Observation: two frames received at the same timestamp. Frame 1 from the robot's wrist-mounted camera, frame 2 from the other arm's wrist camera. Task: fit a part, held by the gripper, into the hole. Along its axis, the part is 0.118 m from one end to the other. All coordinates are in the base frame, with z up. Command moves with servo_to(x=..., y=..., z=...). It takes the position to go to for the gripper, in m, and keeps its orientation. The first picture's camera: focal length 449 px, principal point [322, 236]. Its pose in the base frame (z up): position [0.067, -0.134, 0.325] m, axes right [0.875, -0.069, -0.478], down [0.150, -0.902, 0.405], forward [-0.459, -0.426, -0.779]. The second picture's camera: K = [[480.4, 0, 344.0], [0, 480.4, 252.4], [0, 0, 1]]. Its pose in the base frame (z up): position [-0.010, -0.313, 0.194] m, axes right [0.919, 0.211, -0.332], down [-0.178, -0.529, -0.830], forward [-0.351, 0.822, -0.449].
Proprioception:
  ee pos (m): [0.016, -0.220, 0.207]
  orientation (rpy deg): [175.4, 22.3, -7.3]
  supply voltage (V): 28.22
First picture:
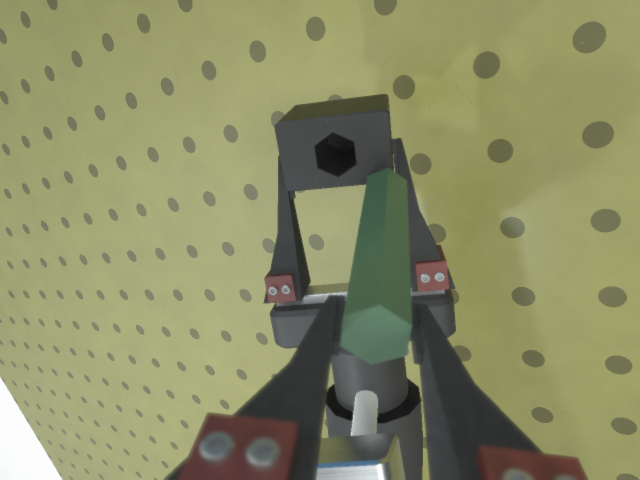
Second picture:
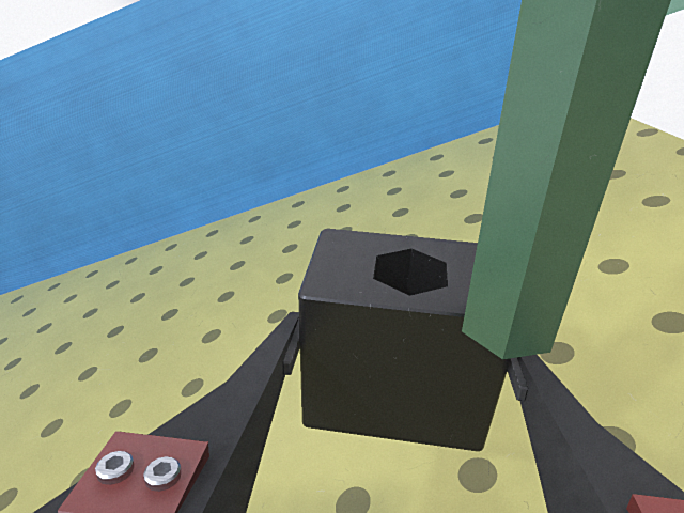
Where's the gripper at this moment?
[0.016, -0.220, 0.207]

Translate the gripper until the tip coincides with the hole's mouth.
servo_to(x=-0.008, y=-0.201, z=0.216)
